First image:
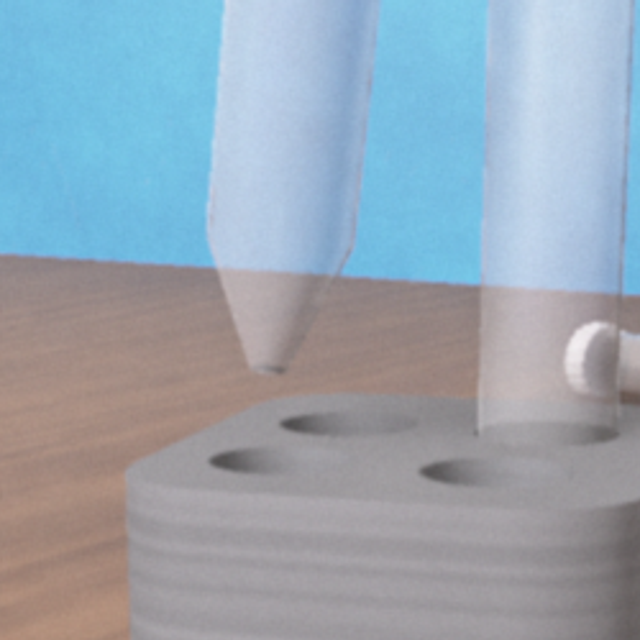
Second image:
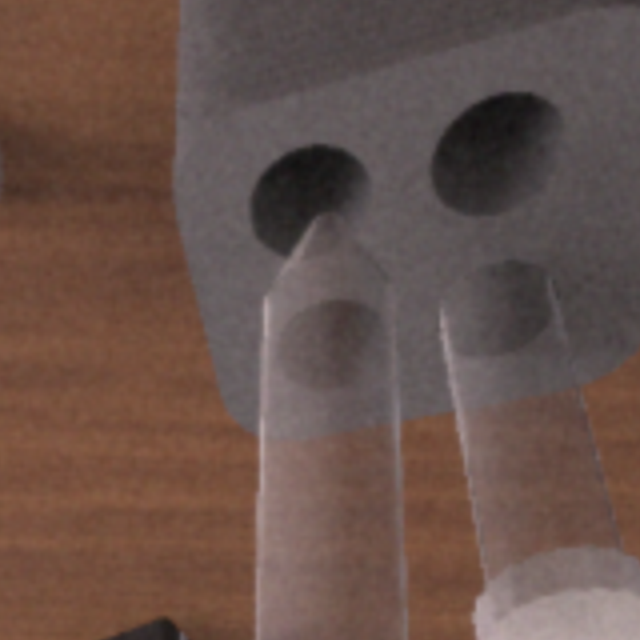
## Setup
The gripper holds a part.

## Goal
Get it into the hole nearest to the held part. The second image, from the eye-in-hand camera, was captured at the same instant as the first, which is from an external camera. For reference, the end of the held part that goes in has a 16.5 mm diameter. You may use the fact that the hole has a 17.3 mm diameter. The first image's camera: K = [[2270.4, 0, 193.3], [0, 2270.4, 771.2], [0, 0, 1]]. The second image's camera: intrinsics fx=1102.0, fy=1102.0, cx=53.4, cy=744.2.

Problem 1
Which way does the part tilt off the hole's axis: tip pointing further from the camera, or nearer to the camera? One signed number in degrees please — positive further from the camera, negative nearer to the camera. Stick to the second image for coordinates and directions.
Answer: -7
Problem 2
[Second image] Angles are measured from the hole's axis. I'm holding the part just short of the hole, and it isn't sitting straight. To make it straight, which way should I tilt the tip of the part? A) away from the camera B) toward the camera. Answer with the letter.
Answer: A
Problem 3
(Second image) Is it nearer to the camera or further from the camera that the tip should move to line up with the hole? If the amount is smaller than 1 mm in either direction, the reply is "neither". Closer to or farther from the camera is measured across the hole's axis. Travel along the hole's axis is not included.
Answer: Further
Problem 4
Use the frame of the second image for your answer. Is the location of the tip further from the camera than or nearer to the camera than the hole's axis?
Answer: Nearer
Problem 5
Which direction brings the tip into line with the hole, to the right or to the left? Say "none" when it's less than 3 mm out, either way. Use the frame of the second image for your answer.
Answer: none
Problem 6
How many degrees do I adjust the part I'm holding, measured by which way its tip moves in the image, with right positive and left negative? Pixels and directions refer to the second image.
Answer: -3°
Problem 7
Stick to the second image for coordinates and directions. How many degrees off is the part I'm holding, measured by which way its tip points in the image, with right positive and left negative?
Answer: 3°
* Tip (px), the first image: (268, 370)
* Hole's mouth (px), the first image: (283, 460)
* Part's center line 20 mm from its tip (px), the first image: (285, 192)
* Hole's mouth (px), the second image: (310, 204)
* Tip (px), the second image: (328, 225)
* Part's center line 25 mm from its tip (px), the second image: (328, 366)
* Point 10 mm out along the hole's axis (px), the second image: (313, 246)
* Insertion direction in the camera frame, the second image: [0.08, -0.84, 0.54]
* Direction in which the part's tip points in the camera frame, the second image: [0.10, -0.91, 0.41]
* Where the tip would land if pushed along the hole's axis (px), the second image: (324, 183)
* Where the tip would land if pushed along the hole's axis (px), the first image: (268, 455)
